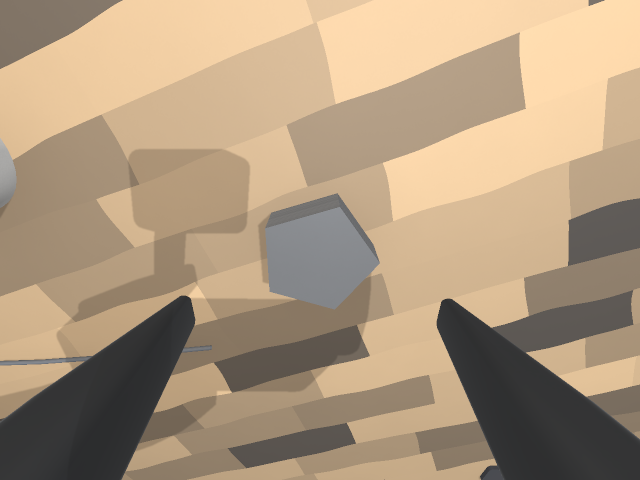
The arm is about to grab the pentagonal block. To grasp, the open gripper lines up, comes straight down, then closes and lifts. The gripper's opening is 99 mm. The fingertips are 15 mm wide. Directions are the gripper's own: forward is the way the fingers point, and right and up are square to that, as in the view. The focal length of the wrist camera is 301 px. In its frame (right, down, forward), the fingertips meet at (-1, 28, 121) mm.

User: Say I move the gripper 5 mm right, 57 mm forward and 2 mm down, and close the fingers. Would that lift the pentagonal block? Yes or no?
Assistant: Yes

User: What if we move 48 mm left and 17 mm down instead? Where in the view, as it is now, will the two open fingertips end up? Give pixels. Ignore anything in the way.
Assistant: (86, 339) and (318, 341)

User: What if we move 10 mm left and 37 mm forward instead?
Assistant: (200, 262) and (394, 264)
